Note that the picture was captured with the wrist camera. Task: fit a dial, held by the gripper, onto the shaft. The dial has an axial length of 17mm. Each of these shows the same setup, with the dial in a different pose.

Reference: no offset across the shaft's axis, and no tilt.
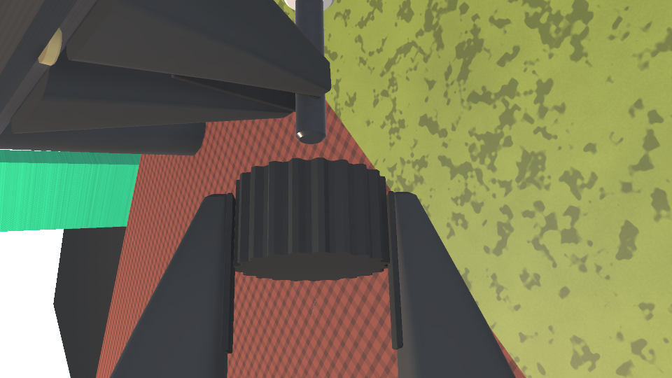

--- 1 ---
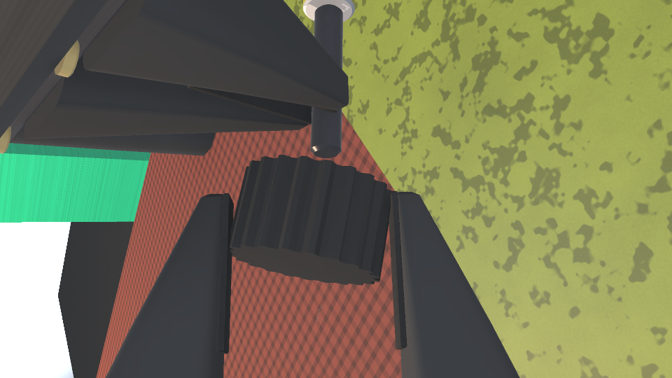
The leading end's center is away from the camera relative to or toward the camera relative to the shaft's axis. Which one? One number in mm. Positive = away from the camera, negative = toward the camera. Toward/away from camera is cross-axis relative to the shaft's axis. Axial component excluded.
+1.1
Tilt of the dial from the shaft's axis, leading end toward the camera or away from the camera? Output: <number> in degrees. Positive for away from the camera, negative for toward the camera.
-1

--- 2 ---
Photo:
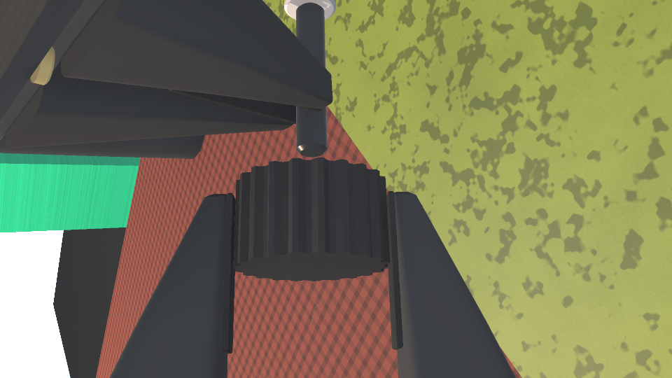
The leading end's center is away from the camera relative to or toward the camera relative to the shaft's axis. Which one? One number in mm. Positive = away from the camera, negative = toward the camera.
+1.4
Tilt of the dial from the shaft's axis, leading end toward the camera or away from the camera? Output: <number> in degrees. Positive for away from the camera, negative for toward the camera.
0

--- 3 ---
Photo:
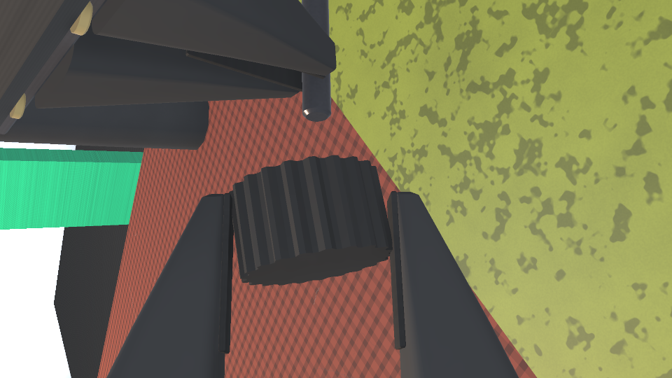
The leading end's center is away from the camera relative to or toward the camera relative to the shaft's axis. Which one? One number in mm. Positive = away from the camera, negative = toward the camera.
-4.5

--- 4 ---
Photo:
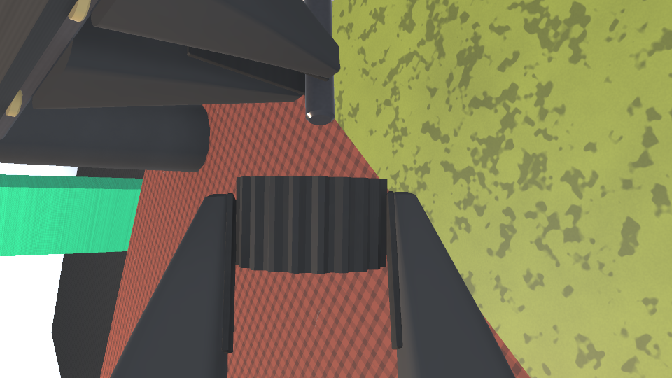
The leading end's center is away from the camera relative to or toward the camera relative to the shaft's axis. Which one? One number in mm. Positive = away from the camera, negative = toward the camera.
-2.9
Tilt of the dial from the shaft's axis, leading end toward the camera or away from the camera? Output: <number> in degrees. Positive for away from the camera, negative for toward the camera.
-20

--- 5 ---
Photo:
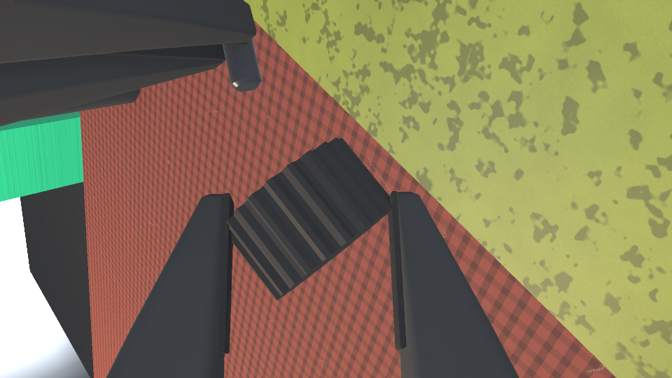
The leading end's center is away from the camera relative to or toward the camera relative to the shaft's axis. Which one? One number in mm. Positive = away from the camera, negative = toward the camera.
+0.2

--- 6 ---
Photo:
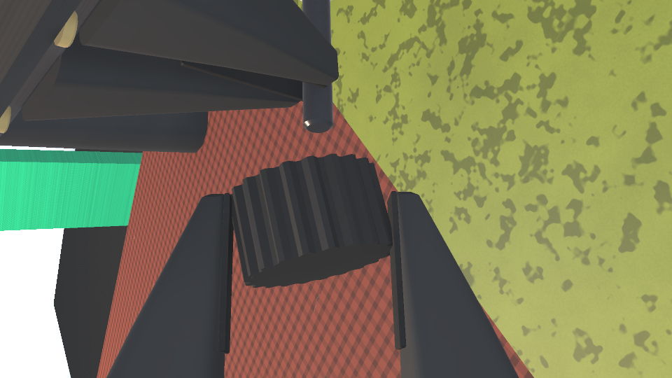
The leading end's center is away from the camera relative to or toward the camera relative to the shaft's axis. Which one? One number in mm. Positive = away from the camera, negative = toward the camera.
-0.1

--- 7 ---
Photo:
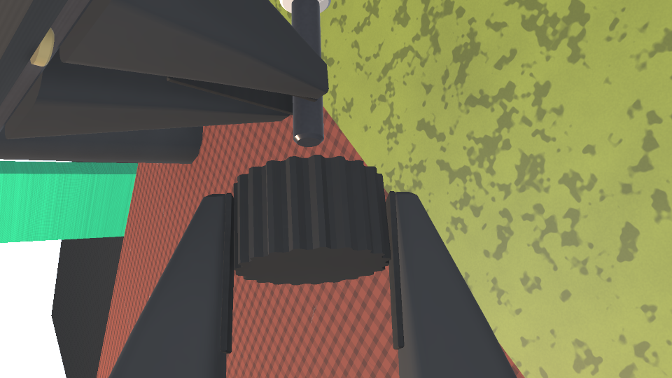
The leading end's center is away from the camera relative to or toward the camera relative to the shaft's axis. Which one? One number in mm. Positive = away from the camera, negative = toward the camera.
+1.3
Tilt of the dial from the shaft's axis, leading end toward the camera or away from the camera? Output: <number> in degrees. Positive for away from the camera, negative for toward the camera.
+2
